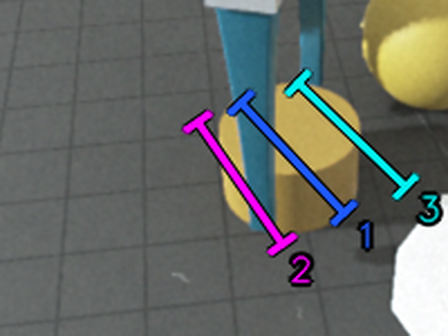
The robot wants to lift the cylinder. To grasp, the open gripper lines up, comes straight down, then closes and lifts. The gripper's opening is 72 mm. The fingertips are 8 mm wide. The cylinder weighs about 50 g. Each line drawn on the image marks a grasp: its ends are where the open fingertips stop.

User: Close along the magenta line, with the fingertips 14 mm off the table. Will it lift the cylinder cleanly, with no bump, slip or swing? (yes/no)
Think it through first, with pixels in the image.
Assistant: Open fingertips: (197, 122) and (282, 244)
Way in: clear.
The fingers overlap it by 15 mm from their tips.
They meet a corner or a slope.
That's too steep for friction to hold.
Answer: no
